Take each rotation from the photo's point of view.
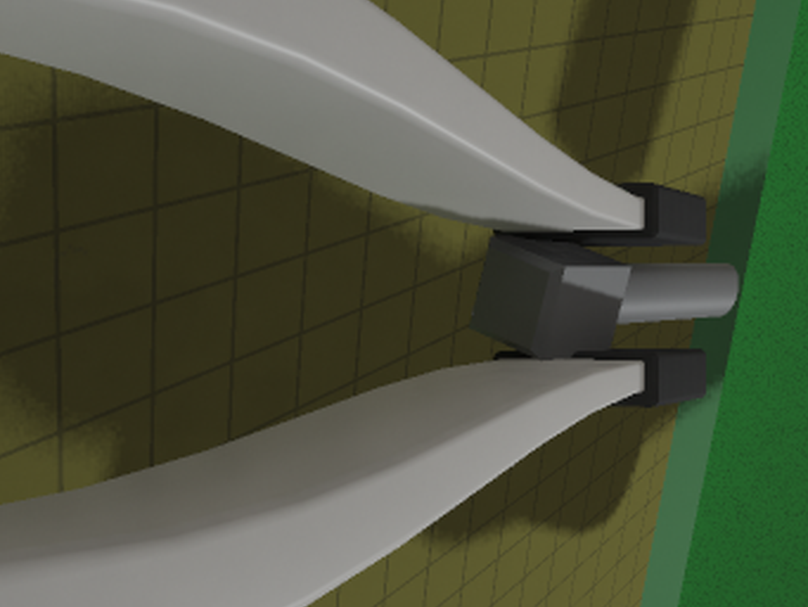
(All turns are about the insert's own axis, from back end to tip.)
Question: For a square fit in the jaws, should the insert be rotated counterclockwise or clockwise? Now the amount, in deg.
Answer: Counterclockwise, 19.3 deg
